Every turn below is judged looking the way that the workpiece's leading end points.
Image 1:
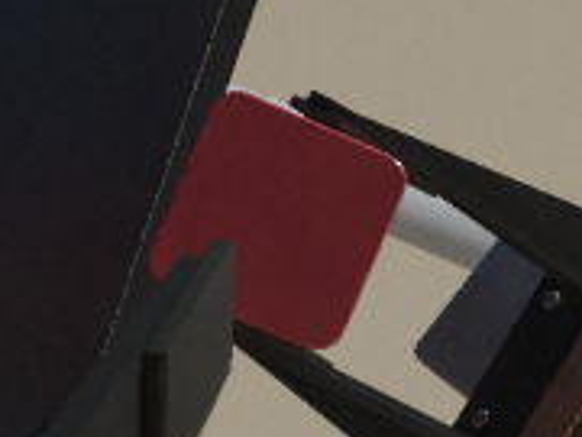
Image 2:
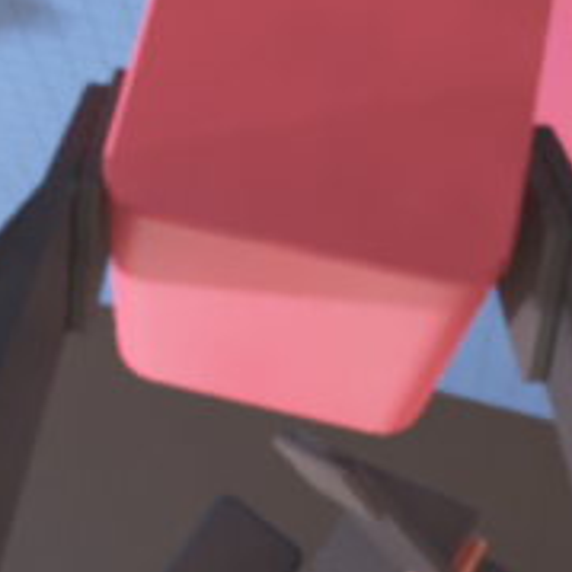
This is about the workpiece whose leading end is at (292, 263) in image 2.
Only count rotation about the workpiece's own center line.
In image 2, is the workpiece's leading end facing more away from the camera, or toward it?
Away
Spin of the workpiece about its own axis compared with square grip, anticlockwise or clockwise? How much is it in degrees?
7.6° clockwise
